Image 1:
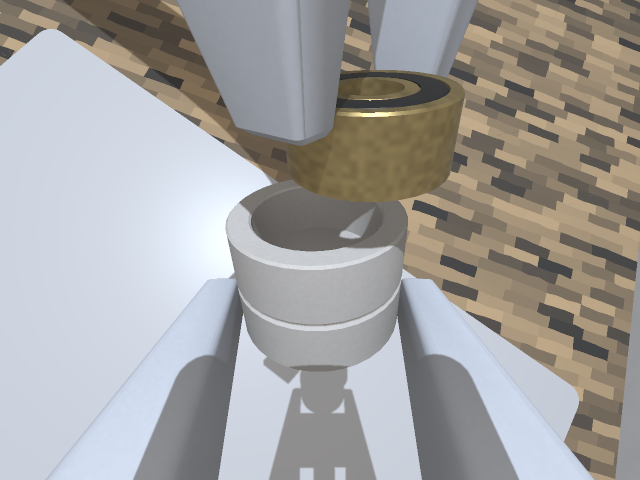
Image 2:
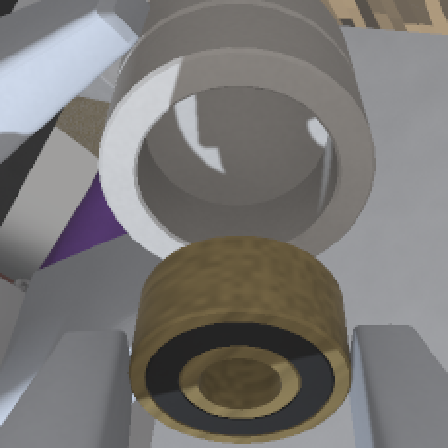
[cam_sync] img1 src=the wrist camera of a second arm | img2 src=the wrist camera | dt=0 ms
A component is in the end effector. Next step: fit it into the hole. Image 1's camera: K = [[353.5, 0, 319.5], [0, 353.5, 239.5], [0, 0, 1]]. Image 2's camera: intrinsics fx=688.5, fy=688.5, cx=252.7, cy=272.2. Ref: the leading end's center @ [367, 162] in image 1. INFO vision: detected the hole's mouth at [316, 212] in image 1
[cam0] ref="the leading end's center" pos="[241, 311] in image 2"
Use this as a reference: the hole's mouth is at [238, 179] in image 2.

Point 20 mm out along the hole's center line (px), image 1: [310, 87]
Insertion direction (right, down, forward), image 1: [0.03, 0.83, 0.55]
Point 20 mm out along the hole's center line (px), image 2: [240, 309]
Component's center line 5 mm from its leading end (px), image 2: [240, 346]
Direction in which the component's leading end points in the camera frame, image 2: [0.01, -0.70, 0.72]
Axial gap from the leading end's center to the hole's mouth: 11.0 mm
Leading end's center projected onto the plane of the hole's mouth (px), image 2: [240, 245]
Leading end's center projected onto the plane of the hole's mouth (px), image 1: [364, 229]
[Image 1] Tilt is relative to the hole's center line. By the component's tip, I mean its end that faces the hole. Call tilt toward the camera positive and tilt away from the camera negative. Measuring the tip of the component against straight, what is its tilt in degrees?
-2°
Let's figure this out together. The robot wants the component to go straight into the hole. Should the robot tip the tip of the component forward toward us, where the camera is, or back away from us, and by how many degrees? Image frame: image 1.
Forward toward us, 2 degrees.
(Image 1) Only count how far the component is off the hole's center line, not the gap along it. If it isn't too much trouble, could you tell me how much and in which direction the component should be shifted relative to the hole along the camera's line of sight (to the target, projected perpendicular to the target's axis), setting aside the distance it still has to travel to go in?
5.7 mm away from the camera
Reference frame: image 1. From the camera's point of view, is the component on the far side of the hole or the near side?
The near side
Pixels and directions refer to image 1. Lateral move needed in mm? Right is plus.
-7.9 mm
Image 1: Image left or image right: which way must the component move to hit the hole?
Image left
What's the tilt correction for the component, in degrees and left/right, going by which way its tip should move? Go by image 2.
2° left
